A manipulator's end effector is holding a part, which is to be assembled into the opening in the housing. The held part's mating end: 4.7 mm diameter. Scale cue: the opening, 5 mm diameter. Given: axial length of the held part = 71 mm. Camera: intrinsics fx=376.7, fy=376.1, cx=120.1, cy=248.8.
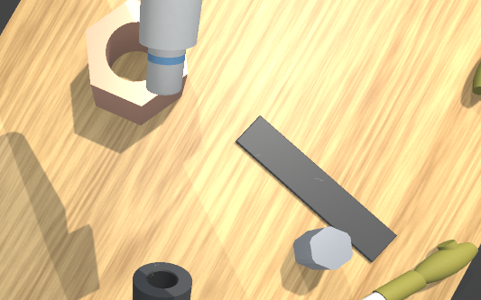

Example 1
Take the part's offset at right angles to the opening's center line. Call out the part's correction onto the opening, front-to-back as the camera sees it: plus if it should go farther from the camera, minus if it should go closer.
-1.9 mm

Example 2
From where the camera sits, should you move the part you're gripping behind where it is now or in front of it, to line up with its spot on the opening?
In front

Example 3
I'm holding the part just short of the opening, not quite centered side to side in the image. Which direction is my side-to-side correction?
Rightward.

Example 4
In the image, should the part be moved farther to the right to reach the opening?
Yes

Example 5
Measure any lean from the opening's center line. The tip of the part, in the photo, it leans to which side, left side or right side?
left

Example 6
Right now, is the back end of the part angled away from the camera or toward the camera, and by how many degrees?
Toward the camera, 11 degrees
